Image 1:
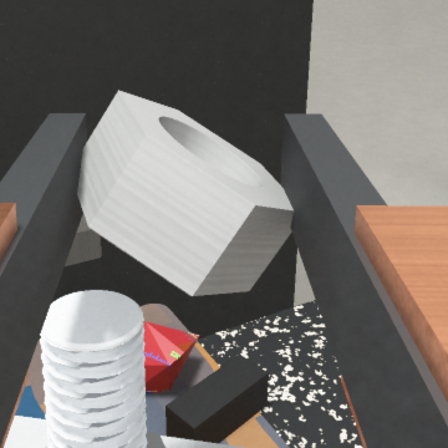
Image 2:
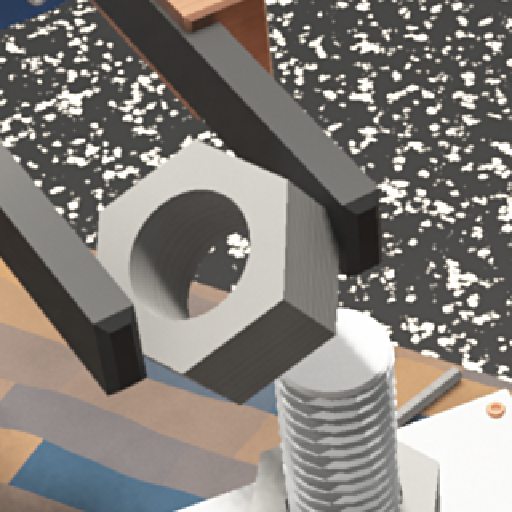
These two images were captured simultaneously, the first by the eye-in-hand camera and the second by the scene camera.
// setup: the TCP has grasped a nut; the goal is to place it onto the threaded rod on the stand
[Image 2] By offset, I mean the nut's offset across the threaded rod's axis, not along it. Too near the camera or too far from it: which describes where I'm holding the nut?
Too near the camera.
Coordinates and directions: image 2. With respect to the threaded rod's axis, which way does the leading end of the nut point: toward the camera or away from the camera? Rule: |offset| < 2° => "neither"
Away
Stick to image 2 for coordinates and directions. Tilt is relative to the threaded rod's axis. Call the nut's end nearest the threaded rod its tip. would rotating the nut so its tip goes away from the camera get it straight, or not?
no
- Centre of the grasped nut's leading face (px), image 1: (157,231)
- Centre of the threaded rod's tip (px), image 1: (91,315)
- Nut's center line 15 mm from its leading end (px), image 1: (196,172)
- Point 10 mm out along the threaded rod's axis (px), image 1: (90,275)
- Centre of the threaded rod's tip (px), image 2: (332,349)
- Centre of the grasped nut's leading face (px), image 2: (246,291)
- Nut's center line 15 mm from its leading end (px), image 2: (204,264)
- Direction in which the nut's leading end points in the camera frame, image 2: [0.36, 0.30, 0.88]
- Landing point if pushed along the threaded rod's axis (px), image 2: (255,371)
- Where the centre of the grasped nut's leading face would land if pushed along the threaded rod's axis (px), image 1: (158,326)
